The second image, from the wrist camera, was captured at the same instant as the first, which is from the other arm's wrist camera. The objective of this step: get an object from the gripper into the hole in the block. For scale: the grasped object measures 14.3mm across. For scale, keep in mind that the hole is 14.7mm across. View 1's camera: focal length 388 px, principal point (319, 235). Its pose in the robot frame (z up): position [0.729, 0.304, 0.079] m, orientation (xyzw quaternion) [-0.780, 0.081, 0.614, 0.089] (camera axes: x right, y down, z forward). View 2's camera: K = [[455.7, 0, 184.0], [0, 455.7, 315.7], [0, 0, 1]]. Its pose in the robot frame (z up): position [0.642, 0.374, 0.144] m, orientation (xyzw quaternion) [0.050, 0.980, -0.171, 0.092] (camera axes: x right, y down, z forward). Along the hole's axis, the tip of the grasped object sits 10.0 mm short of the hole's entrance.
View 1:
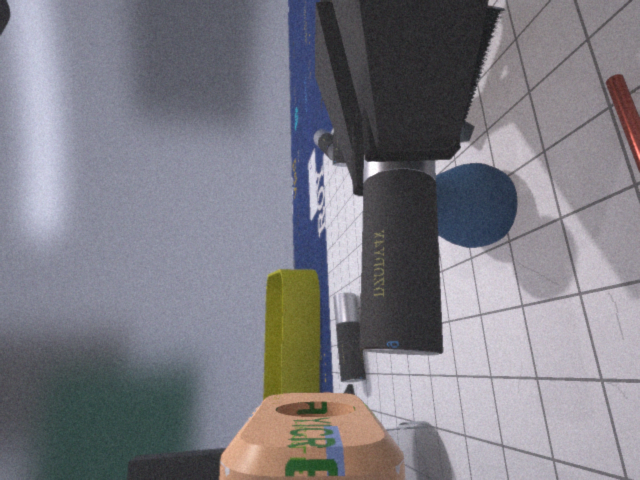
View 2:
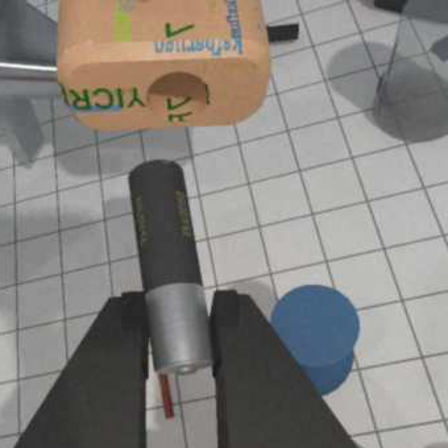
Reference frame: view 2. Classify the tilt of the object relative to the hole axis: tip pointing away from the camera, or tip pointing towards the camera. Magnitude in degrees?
Towards, 4°
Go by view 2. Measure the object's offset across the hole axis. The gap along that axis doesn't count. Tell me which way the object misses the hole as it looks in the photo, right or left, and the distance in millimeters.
Left, 6.7 millimeters
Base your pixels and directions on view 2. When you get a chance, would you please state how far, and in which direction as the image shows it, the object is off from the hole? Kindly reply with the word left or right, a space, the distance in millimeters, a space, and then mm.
left 6.7 mm
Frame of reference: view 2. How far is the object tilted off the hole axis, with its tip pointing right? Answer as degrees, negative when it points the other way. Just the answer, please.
-5
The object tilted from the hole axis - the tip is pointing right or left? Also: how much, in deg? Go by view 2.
Left, 5°
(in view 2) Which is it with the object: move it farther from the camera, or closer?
Move it closer to the camera, 14.6 mm.
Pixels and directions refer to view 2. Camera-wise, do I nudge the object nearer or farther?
nearer
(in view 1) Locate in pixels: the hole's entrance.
(315, 408)
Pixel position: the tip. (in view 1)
(400, 352)
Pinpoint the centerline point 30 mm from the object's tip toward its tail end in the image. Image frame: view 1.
(399, 195)
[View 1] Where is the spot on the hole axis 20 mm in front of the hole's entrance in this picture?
(315, 298)
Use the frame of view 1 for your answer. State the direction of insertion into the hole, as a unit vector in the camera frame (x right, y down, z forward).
[0.01, 0.97, -0.24]
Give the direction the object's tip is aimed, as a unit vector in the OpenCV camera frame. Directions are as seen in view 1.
[-0.06, 0.94, -0.32]
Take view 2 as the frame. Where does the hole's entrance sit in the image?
(178, 98)
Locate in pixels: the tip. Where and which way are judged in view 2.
(155, 175)
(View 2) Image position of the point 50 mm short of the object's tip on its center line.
(185, 368)
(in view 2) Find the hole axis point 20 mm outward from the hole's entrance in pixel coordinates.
(183, 170)
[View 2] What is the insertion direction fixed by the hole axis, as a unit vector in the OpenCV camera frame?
[-0.07, -0.94, 0.33]
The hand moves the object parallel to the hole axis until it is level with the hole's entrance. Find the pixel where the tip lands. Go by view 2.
(153, 143)
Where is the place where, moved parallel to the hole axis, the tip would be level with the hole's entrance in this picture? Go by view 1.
(403, 414)
